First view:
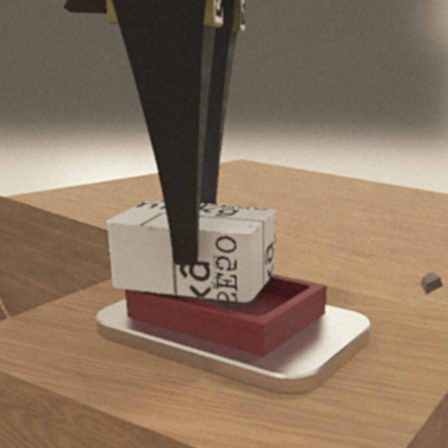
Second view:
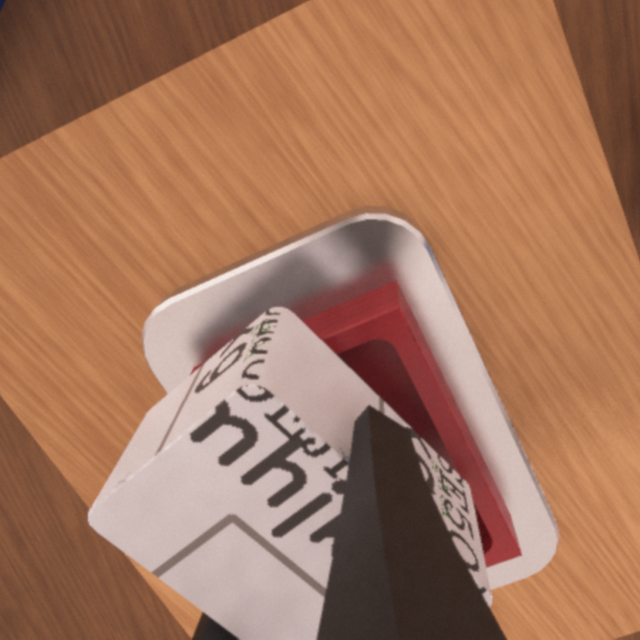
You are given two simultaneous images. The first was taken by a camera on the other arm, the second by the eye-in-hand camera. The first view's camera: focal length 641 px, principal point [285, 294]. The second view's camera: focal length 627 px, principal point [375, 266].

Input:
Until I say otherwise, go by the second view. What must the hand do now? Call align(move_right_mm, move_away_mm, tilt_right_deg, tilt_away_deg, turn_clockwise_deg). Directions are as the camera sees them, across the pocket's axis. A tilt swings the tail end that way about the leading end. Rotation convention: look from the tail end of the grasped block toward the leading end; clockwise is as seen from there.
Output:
align(9.9, 7.6, 0, 0, 17)
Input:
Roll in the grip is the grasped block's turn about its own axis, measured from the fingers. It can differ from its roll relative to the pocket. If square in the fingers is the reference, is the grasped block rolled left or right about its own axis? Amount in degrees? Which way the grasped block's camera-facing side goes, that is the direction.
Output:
right, 12°
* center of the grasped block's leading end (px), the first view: [196, 278]
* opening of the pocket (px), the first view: [227, 286]
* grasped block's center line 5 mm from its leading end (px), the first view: [196, 266]
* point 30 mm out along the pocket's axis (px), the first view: [225, 212]
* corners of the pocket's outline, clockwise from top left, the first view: [140, 286], [200, 261], [313, 285], [260, 317]
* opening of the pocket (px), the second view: [359, 482]
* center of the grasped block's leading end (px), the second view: [311, 456]
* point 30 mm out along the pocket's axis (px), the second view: [355, 609]
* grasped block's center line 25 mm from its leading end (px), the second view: [296, 557]
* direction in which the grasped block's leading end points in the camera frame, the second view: [0.00, -0.36, 0.93]
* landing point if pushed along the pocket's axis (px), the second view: [313, 448]
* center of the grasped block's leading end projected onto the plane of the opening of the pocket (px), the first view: [196, 284]
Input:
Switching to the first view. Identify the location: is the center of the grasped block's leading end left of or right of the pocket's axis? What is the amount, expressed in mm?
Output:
left, 12.1 mm
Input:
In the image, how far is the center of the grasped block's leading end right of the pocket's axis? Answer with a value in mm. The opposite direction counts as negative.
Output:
-12.1
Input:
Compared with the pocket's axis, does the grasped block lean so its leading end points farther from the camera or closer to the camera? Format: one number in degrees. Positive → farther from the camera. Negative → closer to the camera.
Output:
0
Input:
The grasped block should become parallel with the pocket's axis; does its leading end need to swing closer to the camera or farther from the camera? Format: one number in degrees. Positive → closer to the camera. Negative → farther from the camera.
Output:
0
